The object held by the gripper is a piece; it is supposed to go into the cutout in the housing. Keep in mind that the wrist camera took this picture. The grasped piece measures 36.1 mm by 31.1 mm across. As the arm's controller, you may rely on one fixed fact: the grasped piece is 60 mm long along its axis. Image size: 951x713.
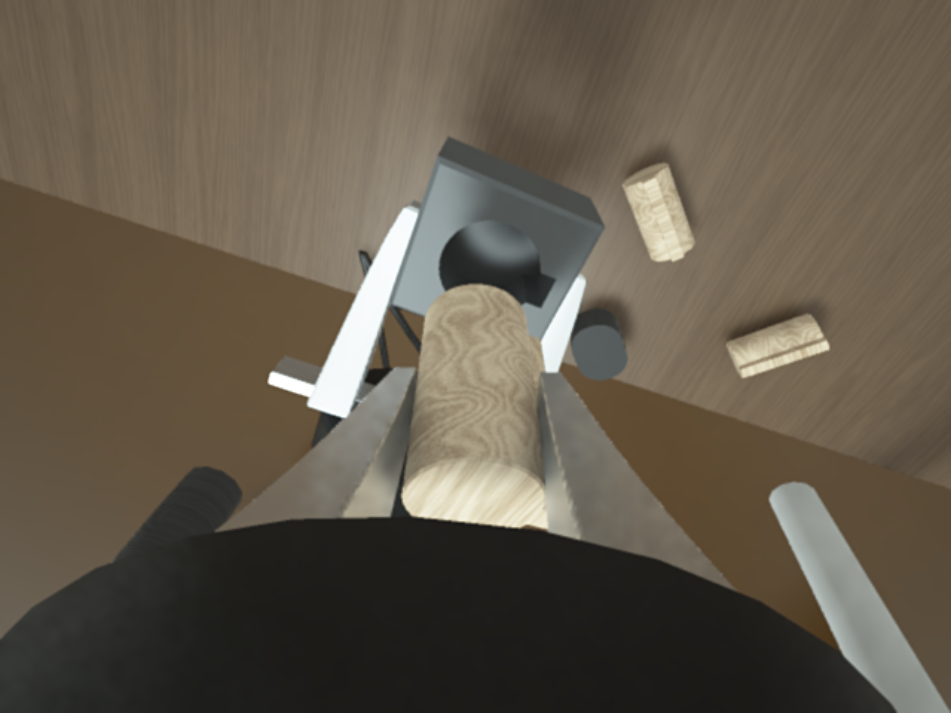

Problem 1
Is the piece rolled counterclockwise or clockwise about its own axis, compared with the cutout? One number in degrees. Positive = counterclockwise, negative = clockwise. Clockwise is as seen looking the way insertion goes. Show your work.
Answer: Across its tip, its midline runs from x=422, y=306 to x=526, y=343
Matched to the cutout, that would run from x=420, y=308 to x=527, y=341
So it's rolled about 3° clockwise
Answer: -3
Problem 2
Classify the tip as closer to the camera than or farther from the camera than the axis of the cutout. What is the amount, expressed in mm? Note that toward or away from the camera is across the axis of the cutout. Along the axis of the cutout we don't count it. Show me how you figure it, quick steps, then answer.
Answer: Tip at x=475, y=325, cutout at x=489, y=271
Gap along the axis ≈ 28.5 mm
Pushed straight in, it lands at x=479, y=285
Its miss has a component of 15.3 px farther from the camera
Scale that way ≈ 2.63 px/mm
Offset = 15.3 / 2.63 = 5.8 mm
Answer: 5.8 mm farther
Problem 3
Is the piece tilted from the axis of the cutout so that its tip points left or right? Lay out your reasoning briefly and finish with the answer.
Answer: Tip at x=475, y=325
50 mm back along its center line: x=474, y=463
If it were straight, that would be at x=463, y=439
The difference has a component of 13.1 px right
At about 4.46 px/mm, that's 13.1 / 4.46 = 2.9 mm
Its back end leans asin(2.9 / 50) = 3° that way, so its tip points left
Answer: left
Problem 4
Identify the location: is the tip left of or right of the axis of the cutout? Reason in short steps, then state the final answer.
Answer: Tip at x=475, y=325, cutout at x=489, y=271
Gap along the axis ≈ 28.5 mm
Pushed straight in, it lands at x=479, y=285
Its miss has a component of 8.2 px left
Scale that way ≈ 2.85 px/mm
Offset = 8.2 / 2.85 = 2.9 mm
Answer: left
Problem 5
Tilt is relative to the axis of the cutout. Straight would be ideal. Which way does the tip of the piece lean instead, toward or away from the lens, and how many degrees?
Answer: Toward the lens, 9°
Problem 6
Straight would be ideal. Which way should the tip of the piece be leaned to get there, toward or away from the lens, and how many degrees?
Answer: Away from the lens, 9°
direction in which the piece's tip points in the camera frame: [0.00, -0.68, 0.74]
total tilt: 9°
